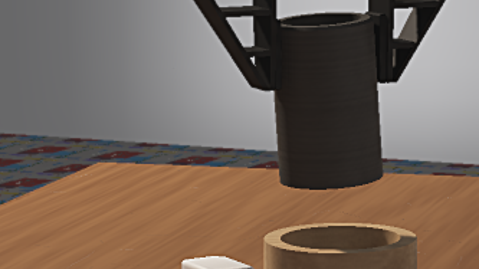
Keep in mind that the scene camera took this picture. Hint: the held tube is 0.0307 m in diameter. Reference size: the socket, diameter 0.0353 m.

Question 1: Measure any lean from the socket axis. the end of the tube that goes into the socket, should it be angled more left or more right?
left

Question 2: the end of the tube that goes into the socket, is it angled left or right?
right

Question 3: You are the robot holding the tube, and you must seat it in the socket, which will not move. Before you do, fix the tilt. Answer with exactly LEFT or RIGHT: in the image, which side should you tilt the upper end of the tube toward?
RIGHT

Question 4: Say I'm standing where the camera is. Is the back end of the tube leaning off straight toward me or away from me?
Toward

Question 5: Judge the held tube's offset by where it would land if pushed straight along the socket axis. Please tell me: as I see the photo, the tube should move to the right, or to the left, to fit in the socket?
To the right

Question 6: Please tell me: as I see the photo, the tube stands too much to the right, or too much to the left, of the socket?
Too much to the left

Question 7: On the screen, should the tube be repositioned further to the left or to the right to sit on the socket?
It should be repositioned further to the right.

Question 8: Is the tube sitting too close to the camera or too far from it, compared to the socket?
Too far

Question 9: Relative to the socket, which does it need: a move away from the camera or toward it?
toward

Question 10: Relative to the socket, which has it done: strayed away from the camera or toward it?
away
